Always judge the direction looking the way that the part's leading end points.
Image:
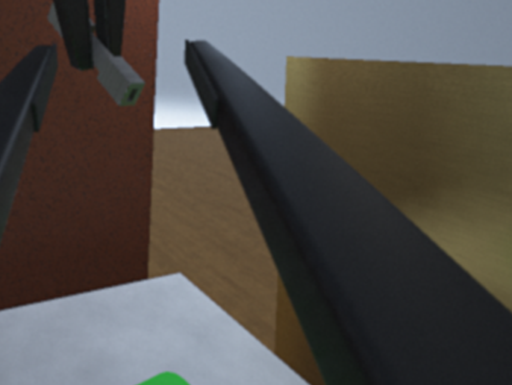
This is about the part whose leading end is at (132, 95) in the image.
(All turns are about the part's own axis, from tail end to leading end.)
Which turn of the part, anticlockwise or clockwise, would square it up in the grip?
Clockwise
